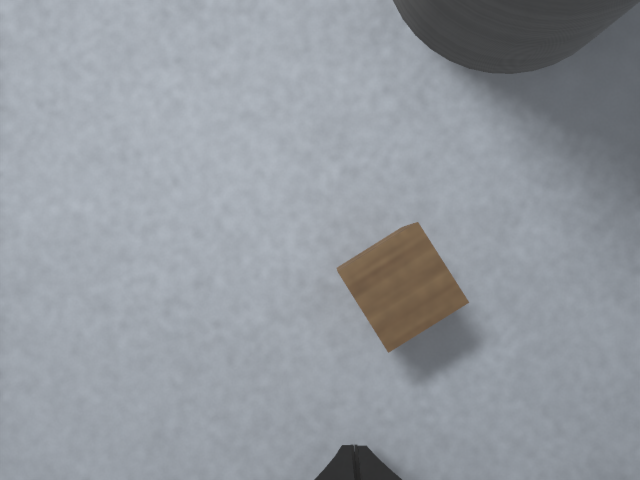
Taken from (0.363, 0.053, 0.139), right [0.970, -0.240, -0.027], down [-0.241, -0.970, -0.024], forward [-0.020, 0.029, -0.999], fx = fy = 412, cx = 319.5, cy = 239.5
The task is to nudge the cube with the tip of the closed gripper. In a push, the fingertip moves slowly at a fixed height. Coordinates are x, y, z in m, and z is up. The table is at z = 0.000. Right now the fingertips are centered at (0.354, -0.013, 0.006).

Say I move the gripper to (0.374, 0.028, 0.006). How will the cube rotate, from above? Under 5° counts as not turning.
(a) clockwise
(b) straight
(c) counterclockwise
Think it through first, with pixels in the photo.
The push goes from (353, 459) to (384, 315).
In the photo, it goes mostly up.
The center of mass is at (395, 283).
The push's line passes through the center of mass.
Pushing up, through the center of mass, slides it with almost no turn.
Answer: b
